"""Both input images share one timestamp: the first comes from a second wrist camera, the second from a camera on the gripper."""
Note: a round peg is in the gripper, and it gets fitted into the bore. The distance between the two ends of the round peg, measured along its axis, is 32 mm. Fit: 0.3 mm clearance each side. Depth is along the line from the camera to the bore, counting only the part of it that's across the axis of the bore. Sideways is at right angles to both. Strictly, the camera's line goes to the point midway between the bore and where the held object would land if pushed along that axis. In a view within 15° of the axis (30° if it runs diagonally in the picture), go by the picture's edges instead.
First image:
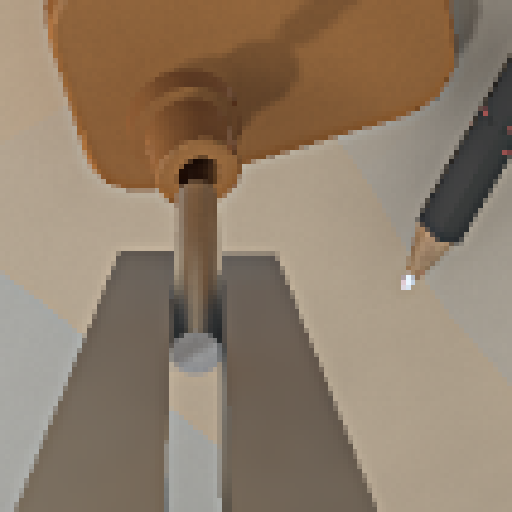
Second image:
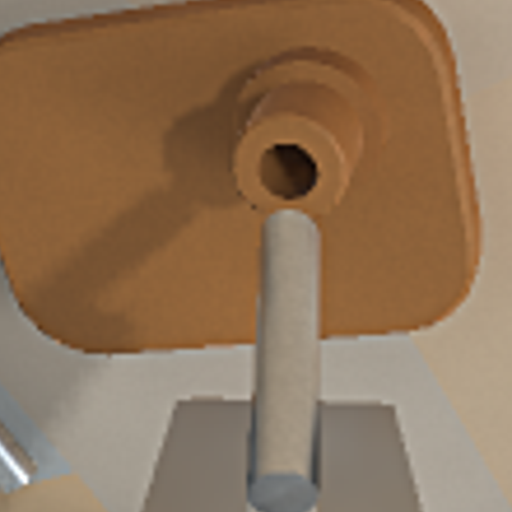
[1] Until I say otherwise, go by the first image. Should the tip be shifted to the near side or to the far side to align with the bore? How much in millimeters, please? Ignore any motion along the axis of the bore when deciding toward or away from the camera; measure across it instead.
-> far side, 2.9 mm
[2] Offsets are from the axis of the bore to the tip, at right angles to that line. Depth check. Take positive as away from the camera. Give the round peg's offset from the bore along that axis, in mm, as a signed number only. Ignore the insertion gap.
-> -2.9
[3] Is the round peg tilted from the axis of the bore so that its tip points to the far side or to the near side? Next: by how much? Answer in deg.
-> far side, 13 degrees
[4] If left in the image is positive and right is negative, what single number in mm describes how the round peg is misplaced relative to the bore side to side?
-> +1.1 mm
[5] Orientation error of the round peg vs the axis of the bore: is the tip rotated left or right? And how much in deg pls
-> right, 8 degrees
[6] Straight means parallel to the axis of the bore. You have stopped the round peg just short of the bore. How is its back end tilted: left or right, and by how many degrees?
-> Left, 8°
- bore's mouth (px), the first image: (199, 175)
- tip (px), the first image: (197, 199)
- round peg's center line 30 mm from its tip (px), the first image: (195, 343)
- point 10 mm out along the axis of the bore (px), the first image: (214, 226)
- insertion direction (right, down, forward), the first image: [-0.22, -0.46, 0.86]
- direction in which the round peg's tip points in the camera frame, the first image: [-0.03, -0.30, 0.95]
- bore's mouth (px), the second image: (287, 171)
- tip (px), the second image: (289, 233)
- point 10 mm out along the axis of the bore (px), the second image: (264, 218)
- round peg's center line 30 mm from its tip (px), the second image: (283, 477)
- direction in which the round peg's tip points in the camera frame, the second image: [0.02, -0.66, 0.75]
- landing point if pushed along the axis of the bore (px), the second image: (305, 197)
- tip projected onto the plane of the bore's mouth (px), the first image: (186, 161)
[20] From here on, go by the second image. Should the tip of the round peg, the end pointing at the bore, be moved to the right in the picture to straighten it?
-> Yes
